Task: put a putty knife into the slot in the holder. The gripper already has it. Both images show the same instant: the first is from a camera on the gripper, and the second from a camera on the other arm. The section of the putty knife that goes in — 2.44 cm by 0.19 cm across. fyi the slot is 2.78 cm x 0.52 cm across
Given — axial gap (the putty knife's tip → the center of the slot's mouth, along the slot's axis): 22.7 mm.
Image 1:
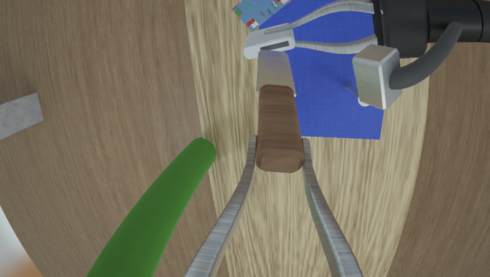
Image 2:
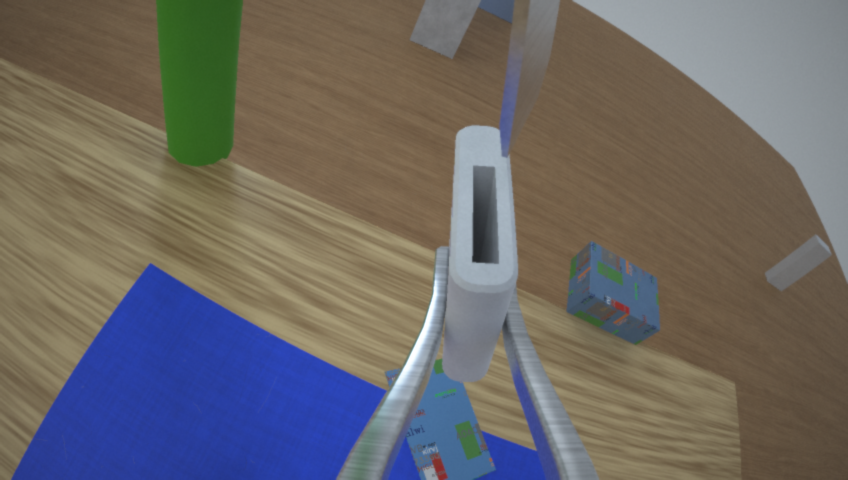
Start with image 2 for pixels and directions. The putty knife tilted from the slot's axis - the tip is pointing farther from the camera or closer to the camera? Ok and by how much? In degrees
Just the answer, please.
2° farther
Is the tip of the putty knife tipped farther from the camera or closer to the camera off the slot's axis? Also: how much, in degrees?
2° farther
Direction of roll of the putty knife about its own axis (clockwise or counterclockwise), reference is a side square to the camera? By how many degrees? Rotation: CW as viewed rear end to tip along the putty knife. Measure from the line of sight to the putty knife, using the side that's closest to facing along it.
10° clockwise
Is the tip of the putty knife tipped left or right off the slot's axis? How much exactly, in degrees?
0°
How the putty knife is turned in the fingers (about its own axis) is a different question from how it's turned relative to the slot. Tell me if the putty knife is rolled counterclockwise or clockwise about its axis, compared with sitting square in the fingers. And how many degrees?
3° clockwise
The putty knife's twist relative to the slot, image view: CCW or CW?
CW
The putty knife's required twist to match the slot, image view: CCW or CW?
CCW
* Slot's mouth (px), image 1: [274, 46]
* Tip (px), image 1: [272, 51]
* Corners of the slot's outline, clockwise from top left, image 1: [259, 47], [288, 40], [289, 45], [261, 52]
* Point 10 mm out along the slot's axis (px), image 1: [274, 50]
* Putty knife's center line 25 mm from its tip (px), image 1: [273, 62]
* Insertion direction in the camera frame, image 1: [0.11, -0.66, 0.75]
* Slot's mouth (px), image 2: [485, 209]
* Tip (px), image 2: [521, 124]
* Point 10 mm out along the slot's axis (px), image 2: [490, 175]
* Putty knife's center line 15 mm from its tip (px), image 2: [533, 50]
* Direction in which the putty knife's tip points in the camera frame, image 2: [0.01, 0.59, 0.81]
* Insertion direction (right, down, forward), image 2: [0.01, 0.62, 0.78]
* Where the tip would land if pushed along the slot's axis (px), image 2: [505, 210]
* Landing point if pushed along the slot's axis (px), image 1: [273, 42]
